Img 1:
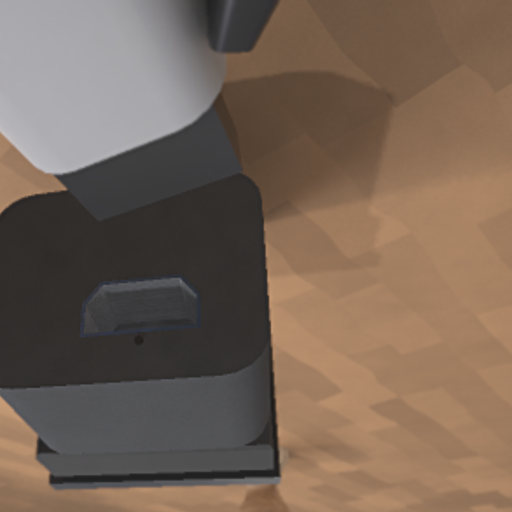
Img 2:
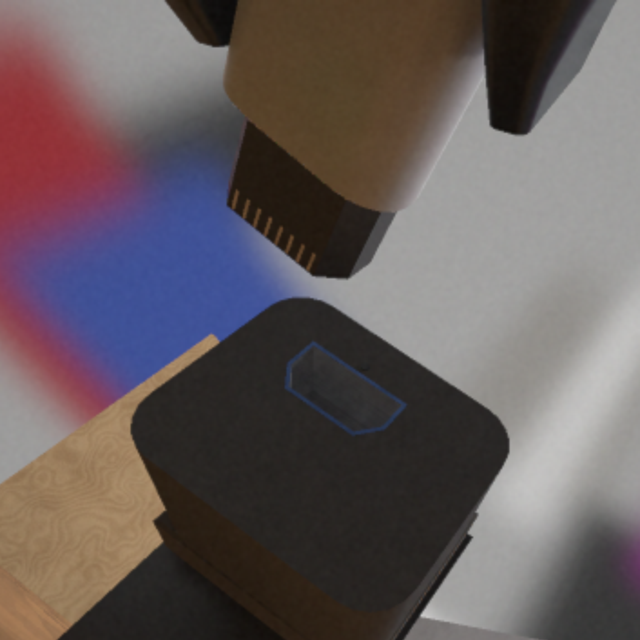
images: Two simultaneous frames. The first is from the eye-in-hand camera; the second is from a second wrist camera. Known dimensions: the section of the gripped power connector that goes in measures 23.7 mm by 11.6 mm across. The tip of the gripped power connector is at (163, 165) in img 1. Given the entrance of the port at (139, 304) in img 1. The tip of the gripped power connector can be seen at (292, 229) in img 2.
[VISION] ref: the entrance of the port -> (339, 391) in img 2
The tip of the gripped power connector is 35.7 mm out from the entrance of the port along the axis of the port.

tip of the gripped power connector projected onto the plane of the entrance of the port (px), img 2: (295, 368)
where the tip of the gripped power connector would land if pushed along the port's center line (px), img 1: (189, 294)
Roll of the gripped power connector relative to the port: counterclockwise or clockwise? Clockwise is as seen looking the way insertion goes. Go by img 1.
counterclockwise
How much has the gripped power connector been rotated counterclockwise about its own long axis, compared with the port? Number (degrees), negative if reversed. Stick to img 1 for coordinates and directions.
+4
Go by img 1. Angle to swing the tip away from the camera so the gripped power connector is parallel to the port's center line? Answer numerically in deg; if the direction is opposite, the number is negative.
-8
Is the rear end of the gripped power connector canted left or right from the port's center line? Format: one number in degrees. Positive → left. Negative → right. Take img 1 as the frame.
+15
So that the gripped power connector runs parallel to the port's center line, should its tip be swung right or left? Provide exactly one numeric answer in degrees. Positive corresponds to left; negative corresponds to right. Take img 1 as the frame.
+15
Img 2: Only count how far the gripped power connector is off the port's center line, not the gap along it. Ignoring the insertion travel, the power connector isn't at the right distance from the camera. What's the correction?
Bring it closer to the camera.
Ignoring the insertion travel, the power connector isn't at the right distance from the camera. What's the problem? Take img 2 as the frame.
It's too far from the camera.
